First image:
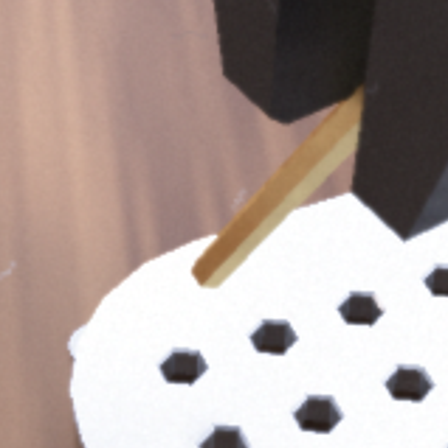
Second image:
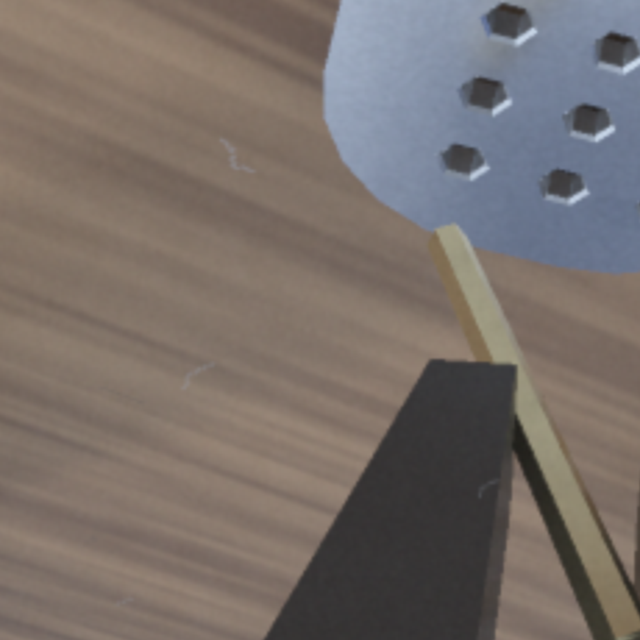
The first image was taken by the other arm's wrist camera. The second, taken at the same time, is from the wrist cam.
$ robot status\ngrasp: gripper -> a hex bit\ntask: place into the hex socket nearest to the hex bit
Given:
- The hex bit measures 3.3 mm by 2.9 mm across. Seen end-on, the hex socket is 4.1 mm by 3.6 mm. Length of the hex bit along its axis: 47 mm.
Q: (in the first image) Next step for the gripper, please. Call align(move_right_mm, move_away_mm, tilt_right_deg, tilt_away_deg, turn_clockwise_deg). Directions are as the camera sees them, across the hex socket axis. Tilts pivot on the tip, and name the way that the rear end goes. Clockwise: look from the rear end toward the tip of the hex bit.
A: align(-2.1, -0.9, -28, 8, 18)
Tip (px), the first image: (205, 275)
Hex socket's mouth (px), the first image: (182, 365)
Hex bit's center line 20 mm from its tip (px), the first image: (330, 143)
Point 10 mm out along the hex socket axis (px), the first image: (180, 292)
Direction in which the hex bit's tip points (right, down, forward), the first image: [-0.43, 0.49, 0.76]
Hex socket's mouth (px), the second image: (462, 162)
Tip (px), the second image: (446, 239)
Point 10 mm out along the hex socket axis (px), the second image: (443, 247)
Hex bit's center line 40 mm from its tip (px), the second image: (595, 572)
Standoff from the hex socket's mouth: 11.0 mm
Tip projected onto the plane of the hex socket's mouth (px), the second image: (467, 144)
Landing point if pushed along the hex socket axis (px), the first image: (206, 357)
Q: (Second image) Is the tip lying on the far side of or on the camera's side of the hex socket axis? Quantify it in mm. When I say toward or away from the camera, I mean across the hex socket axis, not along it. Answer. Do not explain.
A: Camera's side, 2.3 mm
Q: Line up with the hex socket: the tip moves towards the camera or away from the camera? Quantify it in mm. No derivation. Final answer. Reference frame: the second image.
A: Away, 2.3 mm
